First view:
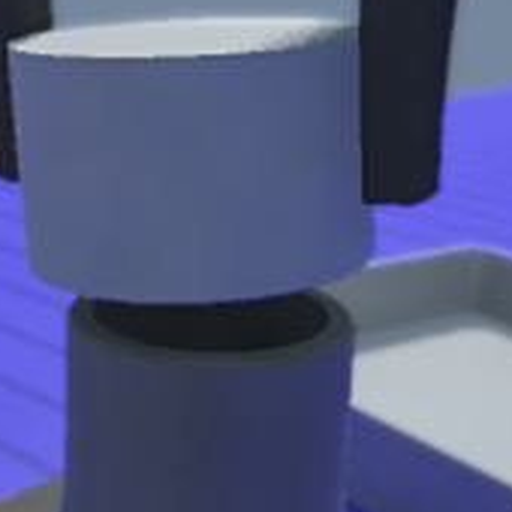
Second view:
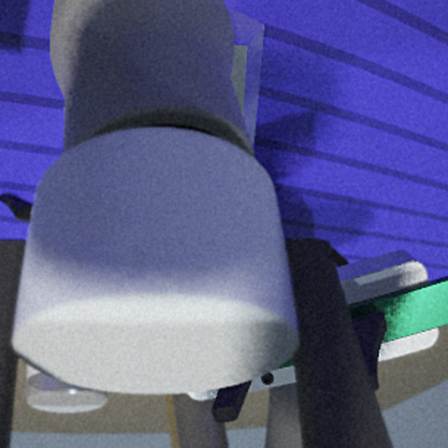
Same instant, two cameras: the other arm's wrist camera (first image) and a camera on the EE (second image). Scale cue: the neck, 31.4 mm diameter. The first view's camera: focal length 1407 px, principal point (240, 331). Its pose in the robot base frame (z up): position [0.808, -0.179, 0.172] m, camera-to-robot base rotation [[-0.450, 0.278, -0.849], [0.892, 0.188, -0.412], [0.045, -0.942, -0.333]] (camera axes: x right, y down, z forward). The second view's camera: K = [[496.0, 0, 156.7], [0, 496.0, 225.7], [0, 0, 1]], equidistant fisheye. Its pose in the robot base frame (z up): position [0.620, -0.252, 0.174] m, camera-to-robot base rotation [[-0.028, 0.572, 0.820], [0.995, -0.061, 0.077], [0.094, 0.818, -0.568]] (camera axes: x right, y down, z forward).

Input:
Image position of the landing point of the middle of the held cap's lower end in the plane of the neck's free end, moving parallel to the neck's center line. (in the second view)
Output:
(151, 182)
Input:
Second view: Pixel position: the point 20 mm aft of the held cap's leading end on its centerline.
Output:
(155, 336)
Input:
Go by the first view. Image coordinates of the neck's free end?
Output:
(211, 310)
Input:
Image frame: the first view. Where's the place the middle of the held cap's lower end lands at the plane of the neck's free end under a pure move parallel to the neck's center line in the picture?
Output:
(200, 309)
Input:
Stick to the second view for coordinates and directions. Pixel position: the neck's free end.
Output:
(159, 181)
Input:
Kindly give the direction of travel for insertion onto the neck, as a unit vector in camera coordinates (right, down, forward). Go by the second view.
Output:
[-0.09, -0.82, 0.57]
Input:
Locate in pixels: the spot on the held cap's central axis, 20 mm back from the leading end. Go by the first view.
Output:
(193, 64)
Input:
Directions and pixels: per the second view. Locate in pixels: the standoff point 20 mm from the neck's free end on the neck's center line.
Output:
(173, 293)
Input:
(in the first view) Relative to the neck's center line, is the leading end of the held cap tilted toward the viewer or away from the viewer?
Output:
Toward
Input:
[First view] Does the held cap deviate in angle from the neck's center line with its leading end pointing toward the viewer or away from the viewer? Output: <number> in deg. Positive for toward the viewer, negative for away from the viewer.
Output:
2
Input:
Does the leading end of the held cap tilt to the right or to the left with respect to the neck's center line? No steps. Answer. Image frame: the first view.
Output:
Right
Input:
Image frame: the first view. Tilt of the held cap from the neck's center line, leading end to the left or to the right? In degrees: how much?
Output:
Right, 5°
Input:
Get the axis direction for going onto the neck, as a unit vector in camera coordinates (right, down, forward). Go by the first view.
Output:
[-0.04, 0.94, 0.33]
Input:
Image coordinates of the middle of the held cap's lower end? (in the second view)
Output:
(155, 213)
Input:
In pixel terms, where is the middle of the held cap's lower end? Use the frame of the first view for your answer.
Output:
(202, 255)
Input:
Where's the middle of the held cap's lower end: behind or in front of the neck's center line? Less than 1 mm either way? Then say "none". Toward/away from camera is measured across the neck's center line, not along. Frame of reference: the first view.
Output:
none
